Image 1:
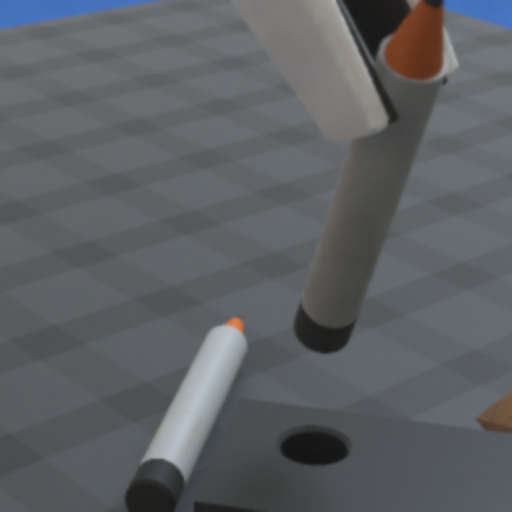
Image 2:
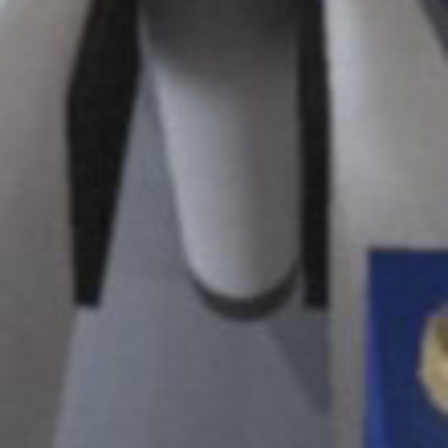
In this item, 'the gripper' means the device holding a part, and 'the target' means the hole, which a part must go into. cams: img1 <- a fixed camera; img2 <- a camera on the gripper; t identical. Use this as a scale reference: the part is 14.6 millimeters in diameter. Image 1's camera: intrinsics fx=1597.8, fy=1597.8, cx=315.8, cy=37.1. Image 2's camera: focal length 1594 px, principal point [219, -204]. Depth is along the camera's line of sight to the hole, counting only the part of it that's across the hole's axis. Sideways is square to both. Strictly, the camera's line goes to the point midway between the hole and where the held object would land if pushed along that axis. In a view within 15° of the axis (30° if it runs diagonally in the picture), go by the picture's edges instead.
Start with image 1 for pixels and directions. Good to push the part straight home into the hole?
Not yet. Tilt the part's rear end 9.2° left and 28.1° away from the camera, pivoting on its leading end. Shift the part 7.4 mm towards the camera. Then push it straight in.
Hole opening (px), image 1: [314, 445]
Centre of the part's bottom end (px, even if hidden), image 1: [321, 330]
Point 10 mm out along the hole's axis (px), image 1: [316, 408]
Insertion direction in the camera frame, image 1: [-0.05, 0.96, 0.28]
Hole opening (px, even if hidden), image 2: [337, 217]
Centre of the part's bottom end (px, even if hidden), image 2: [244, 270]
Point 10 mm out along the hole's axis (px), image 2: [319, 223]
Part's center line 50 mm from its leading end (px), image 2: [231, 124]
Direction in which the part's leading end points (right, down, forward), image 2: [0.04, 0.56, 0.82]
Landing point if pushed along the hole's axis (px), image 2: [300, 247]
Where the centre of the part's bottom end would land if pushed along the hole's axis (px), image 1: [316, 429]
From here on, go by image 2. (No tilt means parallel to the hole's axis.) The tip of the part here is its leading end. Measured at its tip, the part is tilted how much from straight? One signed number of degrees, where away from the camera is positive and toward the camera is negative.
+24.1°
